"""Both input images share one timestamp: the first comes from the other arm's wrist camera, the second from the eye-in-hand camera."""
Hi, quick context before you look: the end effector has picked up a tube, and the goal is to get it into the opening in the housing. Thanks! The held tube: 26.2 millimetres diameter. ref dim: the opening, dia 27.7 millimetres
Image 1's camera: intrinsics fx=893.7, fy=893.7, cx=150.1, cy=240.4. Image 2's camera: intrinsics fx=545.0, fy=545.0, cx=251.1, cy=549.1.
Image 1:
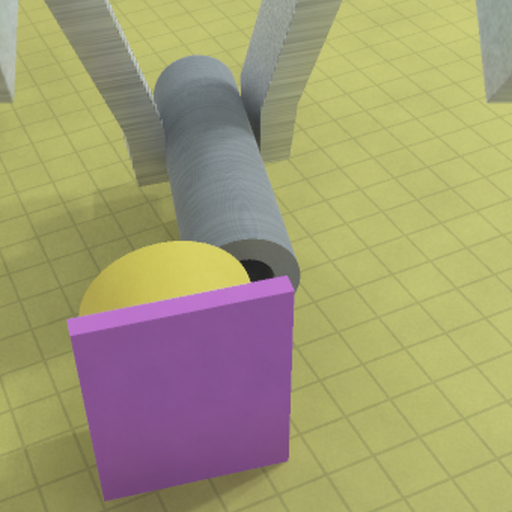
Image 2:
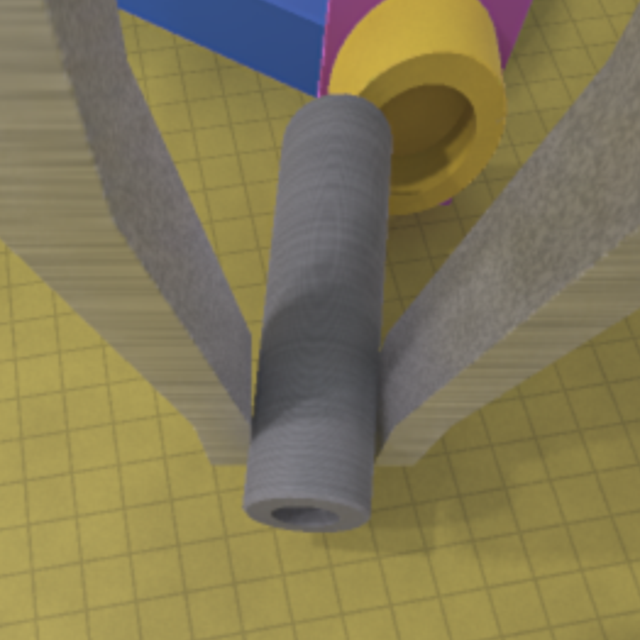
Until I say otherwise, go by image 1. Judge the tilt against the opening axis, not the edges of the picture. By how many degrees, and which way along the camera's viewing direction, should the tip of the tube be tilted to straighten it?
4° away from the camera
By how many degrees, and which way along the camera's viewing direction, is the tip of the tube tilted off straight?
4° toward the camera
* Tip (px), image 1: (245, 282)
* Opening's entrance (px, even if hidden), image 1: (165, 307)
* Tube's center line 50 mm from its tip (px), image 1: (214, 165)
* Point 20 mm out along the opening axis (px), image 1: (149, 251)
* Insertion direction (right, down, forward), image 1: [0.19, 0.64, -0.75]
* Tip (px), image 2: (336, 149)
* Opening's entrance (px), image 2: (415, 145)
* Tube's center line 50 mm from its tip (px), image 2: (320, 333)
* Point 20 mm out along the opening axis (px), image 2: (422, 211)
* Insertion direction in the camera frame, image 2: [0.00, -0.97, 0.26]
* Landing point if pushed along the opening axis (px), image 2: (335, 142)
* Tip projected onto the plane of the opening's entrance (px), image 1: (247, 289)
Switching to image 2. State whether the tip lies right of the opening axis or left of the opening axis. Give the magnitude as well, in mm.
Left, 18.5 mm
